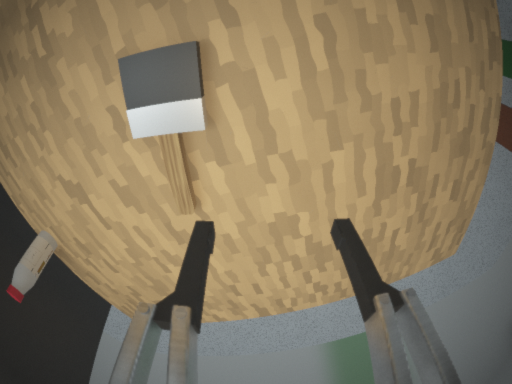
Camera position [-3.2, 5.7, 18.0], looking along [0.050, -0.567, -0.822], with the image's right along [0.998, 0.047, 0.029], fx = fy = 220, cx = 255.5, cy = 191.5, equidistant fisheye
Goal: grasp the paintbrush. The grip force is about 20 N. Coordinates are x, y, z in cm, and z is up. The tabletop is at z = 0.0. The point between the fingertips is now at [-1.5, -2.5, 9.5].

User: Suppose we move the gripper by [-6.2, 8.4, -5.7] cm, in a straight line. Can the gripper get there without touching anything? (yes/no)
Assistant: yes
